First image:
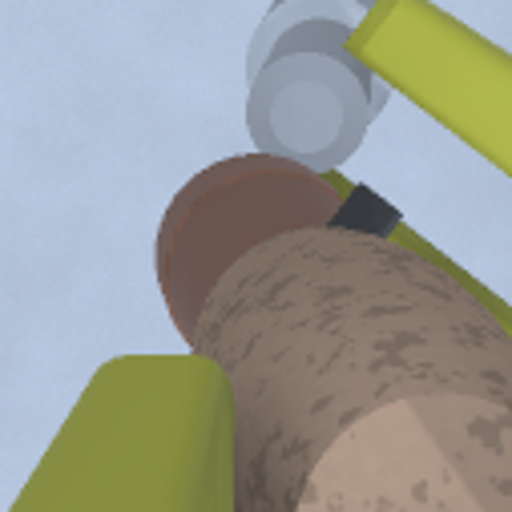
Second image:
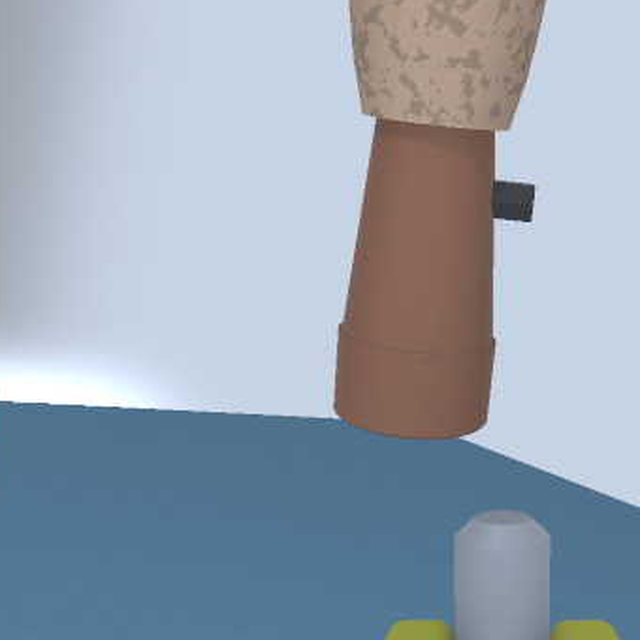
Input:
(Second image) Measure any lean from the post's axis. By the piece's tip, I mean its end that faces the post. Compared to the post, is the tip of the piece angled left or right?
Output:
Left.
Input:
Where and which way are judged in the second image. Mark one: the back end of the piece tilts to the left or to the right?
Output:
right
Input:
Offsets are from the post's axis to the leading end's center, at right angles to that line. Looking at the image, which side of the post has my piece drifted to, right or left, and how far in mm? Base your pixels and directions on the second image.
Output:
Left, 8.9 mm
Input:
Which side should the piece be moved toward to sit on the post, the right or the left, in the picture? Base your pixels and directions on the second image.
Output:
right
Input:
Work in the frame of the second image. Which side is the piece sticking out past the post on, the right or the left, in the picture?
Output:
left
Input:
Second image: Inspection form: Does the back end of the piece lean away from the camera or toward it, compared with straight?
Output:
The back end leans 8.4° toward the camera.
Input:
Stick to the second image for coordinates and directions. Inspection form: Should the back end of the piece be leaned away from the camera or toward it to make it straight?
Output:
The back end should be leaned 8.4° away from the camera.
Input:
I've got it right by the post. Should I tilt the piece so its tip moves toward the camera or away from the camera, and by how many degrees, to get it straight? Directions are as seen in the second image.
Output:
Tip toward the camera, 8.4°
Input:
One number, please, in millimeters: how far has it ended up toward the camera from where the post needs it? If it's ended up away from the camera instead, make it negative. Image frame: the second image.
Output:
+2.2 mm
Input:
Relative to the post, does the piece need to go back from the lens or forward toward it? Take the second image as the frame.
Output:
Back from the lens, 2.2 mm.
